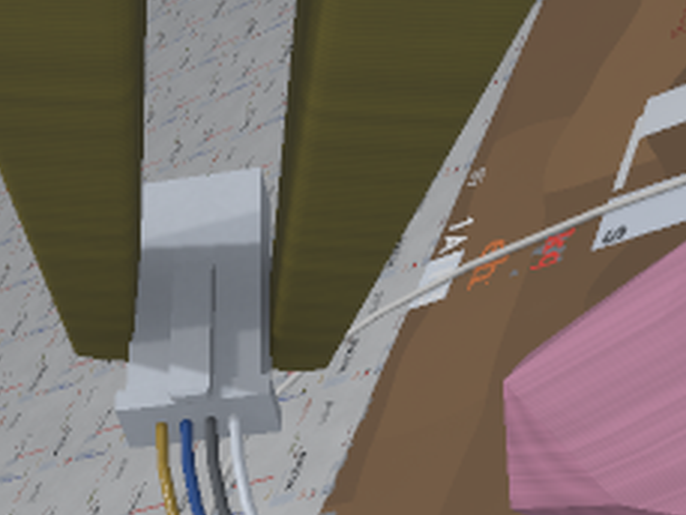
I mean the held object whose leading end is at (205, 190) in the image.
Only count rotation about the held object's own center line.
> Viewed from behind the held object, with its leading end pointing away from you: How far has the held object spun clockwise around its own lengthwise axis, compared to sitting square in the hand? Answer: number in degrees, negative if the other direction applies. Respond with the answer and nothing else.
-15
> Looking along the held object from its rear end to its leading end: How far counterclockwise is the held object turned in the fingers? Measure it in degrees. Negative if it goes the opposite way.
15
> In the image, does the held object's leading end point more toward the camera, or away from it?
Away
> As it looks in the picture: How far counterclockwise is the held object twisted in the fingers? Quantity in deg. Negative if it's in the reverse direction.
15
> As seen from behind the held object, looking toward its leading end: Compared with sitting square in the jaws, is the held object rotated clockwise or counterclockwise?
Counterclockwise
